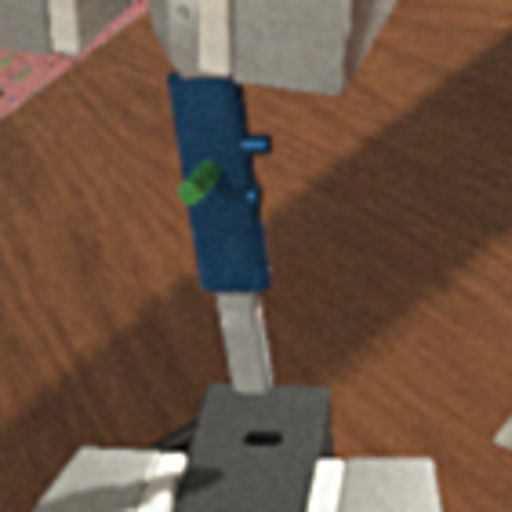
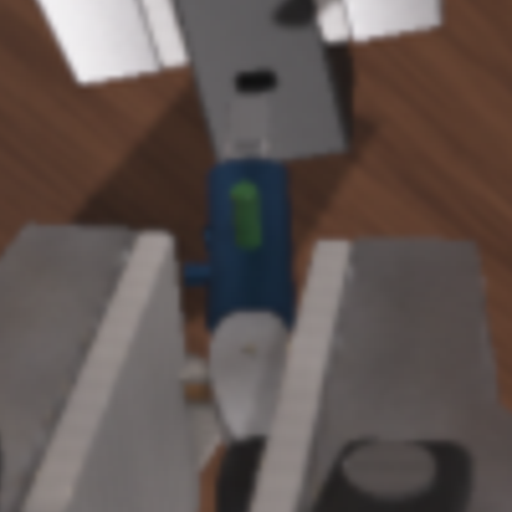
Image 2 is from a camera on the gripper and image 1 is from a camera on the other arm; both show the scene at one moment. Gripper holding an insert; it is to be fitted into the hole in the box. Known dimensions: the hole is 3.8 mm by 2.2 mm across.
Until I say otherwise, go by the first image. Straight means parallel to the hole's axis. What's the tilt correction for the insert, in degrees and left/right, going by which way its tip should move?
3° left
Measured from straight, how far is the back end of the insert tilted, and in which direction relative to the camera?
5°, away from the camera
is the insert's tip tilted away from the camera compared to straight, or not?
no
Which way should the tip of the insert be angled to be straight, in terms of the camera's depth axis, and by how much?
Away from the camera, 5°
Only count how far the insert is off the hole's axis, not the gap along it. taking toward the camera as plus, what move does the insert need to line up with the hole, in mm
-1.3 mm
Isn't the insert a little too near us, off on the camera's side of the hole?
Yes
